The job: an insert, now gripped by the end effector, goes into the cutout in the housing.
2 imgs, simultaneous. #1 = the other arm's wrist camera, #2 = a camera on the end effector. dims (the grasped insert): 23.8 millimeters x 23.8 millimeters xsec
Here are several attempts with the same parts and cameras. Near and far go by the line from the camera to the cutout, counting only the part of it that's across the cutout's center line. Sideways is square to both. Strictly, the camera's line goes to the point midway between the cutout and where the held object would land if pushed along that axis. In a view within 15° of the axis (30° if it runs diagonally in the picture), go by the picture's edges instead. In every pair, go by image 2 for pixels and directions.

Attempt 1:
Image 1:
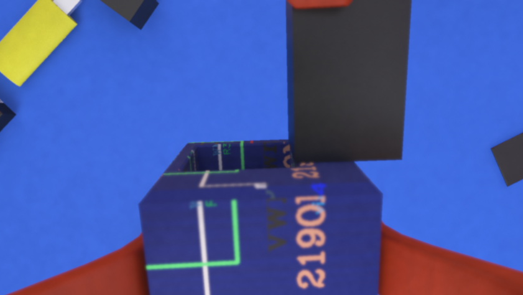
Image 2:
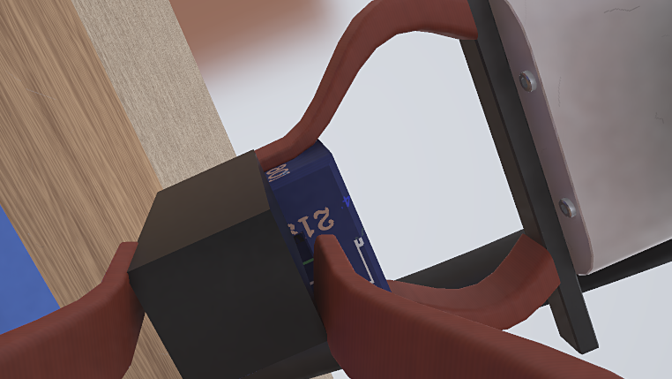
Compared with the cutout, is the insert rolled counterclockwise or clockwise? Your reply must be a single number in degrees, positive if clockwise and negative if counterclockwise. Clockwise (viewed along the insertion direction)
0.9

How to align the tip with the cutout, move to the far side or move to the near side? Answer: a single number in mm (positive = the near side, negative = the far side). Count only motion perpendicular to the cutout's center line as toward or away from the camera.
-22.2

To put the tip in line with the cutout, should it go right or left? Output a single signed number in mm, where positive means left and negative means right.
-8.5

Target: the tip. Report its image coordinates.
(227, 216)

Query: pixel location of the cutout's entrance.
(275, 298)

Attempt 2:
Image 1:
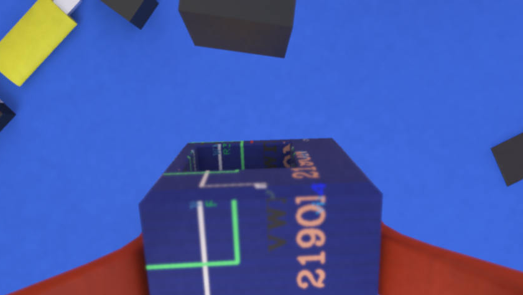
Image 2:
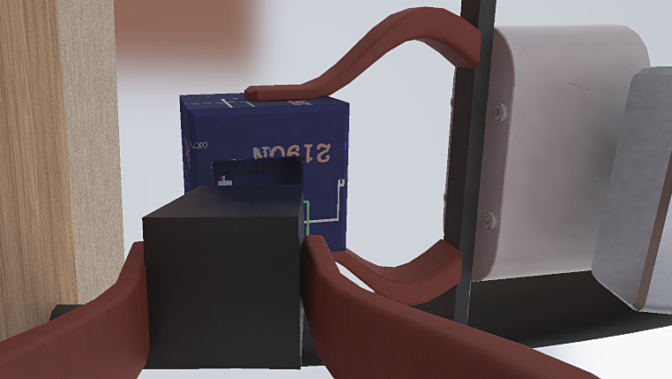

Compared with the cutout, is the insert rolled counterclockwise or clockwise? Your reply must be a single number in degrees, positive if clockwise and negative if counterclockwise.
0.0

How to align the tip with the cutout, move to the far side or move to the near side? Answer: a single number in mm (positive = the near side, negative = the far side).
-3.4

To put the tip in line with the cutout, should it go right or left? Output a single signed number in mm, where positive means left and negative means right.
-5.7

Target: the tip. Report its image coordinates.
(252, 236)

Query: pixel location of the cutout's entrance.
(259, 203)

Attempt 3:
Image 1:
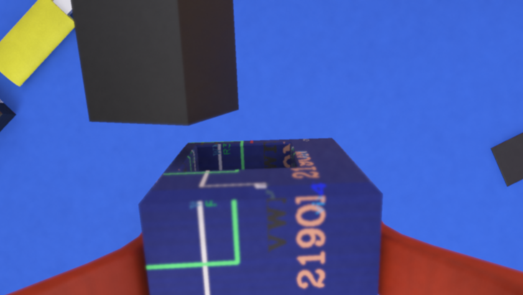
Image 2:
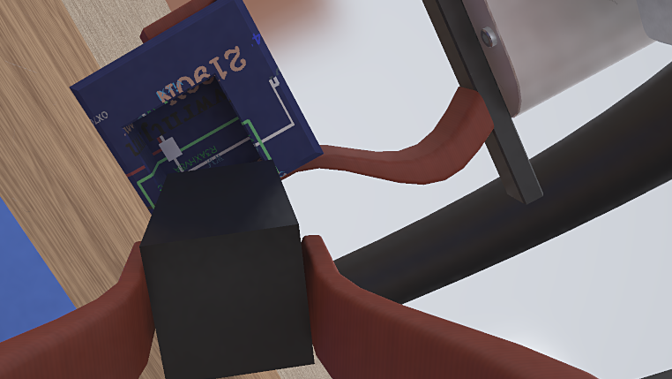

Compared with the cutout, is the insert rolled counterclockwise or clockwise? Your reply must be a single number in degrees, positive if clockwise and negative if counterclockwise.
21.8

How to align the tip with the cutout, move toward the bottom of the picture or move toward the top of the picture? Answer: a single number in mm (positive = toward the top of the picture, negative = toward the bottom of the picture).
14.2

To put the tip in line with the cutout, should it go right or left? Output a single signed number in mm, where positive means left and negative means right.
7.3

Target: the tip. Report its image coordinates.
(227, 216)

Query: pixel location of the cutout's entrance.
(195, 147)
